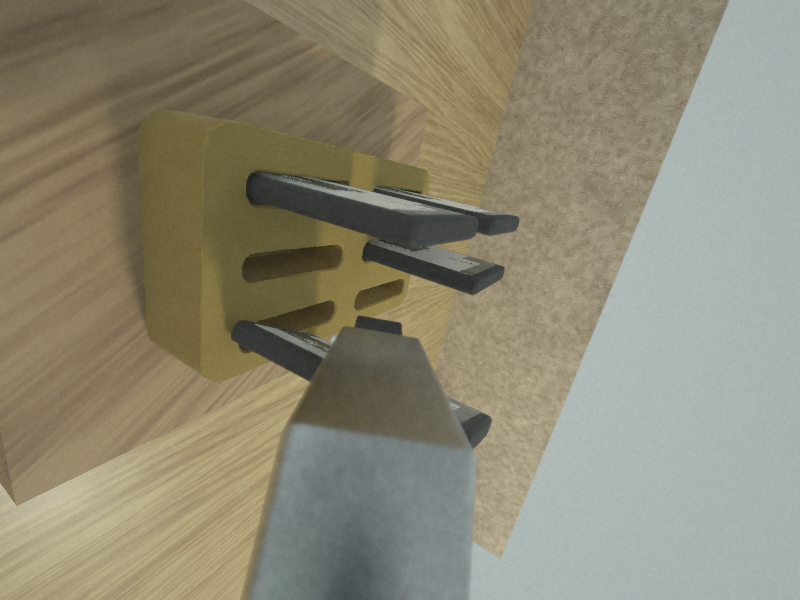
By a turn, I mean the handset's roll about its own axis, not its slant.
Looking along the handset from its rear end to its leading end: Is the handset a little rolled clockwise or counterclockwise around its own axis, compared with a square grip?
Clockwise

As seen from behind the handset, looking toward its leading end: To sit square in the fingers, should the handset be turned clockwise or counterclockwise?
Counterclockwise

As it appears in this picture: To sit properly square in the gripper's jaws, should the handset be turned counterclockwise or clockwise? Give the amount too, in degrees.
26 degrees counterclockwise
